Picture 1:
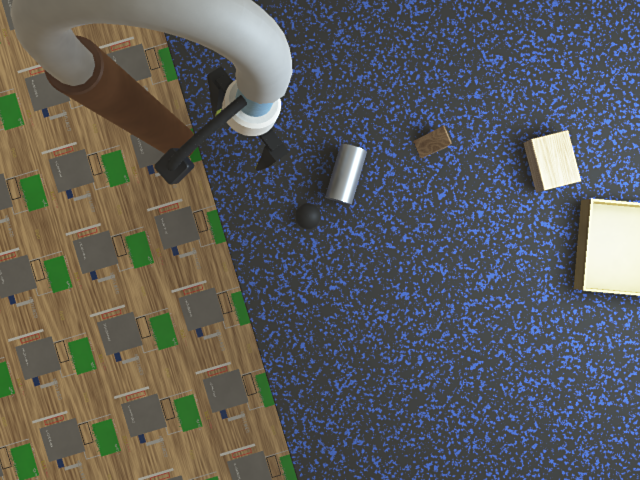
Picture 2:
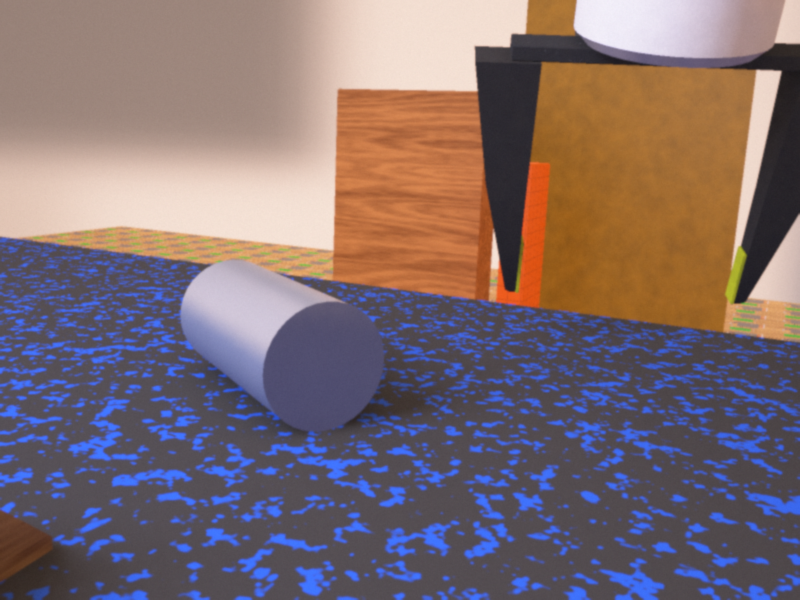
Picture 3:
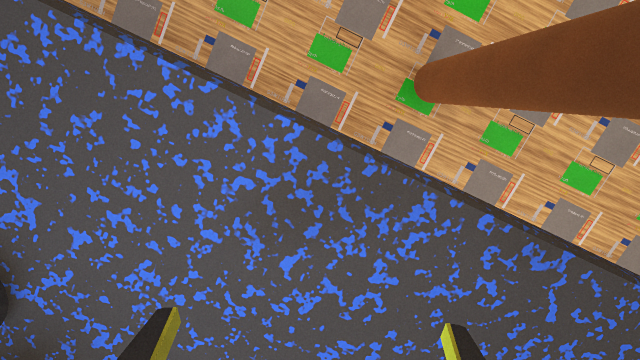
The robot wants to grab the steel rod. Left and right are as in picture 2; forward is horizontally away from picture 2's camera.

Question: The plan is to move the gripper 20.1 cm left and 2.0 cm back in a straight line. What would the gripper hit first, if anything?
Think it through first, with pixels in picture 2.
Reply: Path of the gripper's tip: [622, 293] to [166, 283]
Height above the table: 2.4 cm to 2.4 cm
Nothing is in the way.
Answer: Nothing
